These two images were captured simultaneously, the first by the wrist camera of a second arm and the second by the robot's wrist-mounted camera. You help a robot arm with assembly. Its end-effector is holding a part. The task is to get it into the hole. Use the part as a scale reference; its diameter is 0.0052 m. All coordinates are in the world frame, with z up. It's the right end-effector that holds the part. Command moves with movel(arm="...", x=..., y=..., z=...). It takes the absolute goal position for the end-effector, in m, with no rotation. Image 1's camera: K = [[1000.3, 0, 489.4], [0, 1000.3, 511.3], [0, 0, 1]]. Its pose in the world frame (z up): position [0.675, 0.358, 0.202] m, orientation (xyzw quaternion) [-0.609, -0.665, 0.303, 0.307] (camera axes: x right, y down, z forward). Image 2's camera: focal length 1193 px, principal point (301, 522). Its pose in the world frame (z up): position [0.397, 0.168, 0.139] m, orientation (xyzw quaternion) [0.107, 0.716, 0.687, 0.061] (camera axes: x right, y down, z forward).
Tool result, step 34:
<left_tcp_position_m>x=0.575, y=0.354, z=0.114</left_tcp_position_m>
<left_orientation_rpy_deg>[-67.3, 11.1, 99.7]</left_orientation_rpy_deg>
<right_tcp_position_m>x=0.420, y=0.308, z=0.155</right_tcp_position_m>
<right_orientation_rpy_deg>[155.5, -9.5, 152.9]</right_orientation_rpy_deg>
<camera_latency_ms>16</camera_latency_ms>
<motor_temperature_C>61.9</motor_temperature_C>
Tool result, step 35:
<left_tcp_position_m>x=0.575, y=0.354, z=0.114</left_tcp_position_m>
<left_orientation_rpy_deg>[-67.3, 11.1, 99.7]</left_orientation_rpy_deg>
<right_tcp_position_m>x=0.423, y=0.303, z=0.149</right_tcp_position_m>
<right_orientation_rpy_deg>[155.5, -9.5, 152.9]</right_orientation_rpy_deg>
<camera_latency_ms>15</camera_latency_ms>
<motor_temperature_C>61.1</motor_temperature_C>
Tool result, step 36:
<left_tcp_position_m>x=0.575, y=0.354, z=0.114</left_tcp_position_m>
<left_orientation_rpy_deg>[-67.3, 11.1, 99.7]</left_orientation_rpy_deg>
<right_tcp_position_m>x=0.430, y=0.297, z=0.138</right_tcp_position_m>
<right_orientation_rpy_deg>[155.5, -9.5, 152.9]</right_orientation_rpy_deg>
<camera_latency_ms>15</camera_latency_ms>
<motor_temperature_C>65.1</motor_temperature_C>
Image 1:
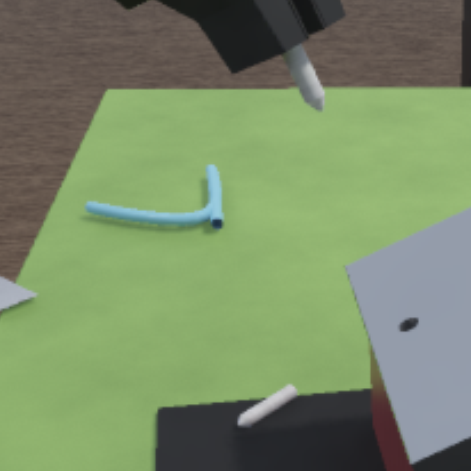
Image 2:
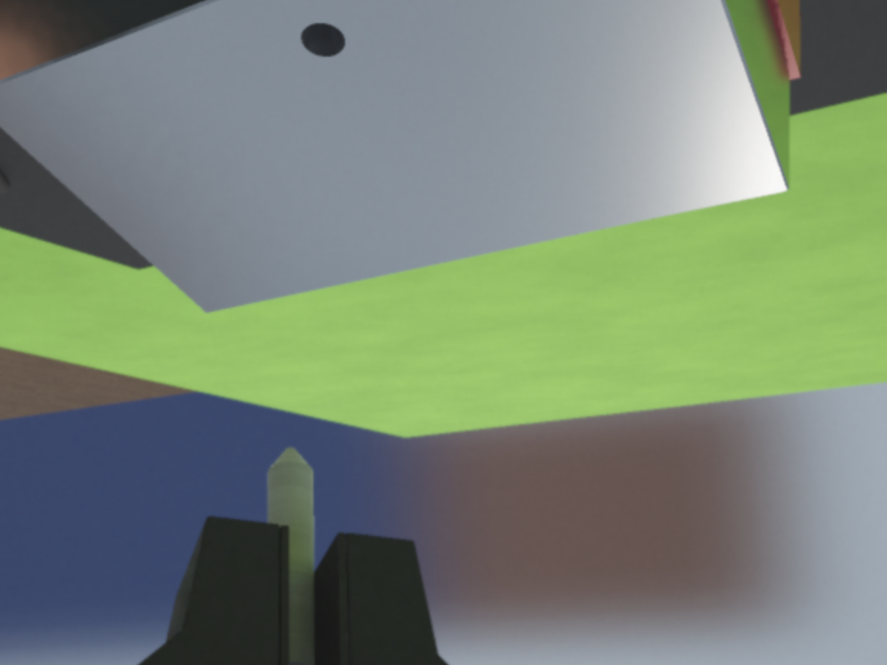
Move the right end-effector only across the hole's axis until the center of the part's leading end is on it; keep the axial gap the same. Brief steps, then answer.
Now at x=0.430, y=0.297, z=0.138
Move by x=0.004, y=-0.002, z=-0.001
x: 0.430 + 0.004 = 0.434
y: 0.297 - 0.002 = 0.295
z: 0.138 - 0.001 = 0.137
=> movel(arm="right", x=0.434, y=0.295, z=0.137)

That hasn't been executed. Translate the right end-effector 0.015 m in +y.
movel(arm="right", x=0.430, y=0.312, z=0.138)

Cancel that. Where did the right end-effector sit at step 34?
x=0.420, y=0.308, z=0.155

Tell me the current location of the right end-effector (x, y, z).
x=0.430, y=0.297, z=0.138
